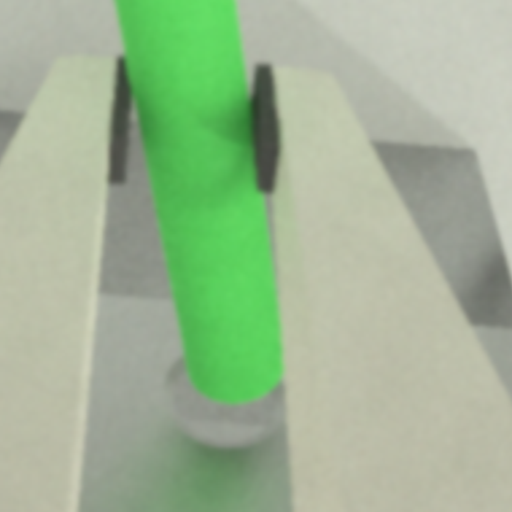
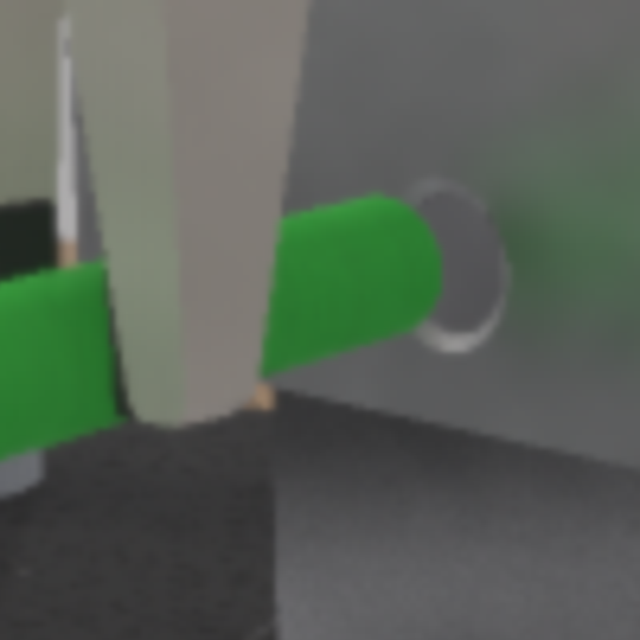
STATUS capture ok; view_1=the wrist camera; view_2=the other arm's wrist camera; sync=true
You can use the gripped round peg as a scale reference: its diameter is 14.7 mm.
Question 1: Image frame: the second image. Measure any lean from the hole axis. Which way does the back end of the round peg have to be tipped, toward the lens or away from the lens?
Away from the lens
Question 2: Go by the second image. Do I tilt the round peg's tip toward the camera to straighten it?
Yes.
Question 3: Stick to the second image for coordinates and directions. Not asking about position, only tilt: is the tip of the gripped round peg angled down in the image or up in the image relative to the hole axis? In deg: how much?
3 degrees up
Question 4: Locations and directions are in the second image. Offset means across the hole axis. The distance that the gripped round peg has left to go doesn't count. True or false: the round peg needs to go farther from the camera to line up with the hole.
False
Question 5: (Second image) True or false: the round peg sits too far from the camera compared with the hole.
True
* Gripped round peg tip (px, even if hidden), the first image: (236, 365)
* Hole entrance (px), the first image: (224, 393)
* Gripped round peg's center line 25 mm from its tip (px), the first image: (215, 238)
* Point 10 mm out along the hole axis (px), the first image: (230, 347)
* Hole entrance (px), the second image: (443, 265)
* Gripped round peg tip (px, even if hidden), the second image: (387, 264)
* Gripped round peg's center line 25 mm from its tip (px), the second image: (243, 304)
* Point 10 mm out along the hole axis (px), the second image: (376, 277)
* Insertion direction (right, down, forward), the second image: [0.63, -0.19, 0.75]
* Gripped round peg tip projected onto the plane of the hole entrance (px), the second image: (435, 256)
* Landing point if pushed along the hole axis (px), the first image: (232, 398)
